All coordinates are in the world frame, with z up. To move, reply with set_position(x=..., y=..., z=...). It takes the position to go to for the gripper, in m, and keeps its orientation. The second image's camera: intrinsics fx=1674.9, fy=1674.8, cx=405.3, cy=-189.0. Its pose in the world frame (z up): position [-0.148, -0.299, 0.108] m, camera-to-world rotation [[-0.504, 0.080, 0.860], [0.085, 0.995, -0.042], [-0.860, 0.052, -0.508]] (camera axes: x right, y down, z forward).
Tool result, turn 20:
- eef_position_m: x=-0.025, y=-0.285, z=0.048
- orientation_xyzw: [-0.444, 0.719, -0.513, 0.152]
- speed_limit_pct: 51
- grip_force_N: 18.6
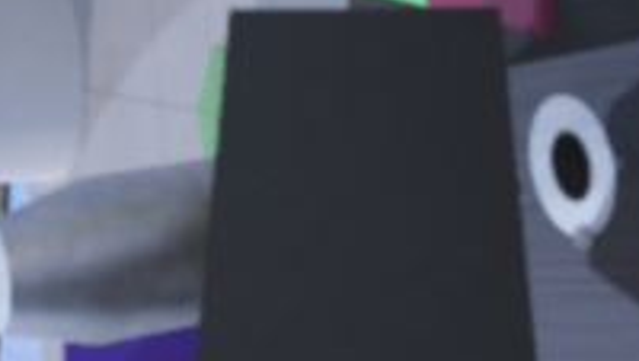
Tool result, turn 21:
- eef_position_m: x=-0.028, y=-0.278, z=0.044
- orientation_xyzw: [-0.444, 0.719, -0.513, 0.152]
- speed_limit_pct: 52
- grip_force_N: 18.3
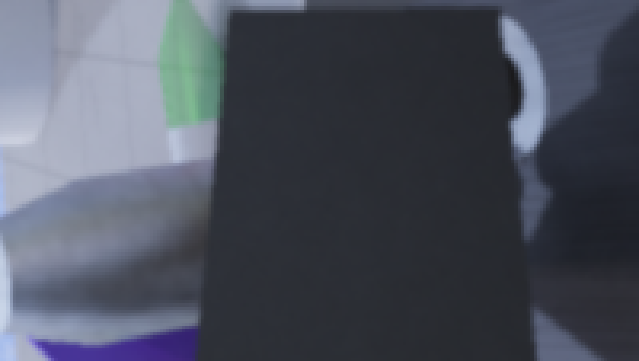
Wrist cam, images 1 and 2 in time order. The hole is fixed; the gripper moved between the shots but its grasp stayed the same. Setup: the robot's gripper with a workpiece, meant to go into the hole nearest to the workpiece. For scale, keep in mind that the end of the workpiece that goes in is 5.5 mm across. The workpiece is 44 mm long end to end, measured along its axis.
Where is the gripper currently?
x=-0.028, y=-0.278, z=0.044
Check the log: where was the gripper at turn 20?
x=-0.025, y=-0.285, z=0.048
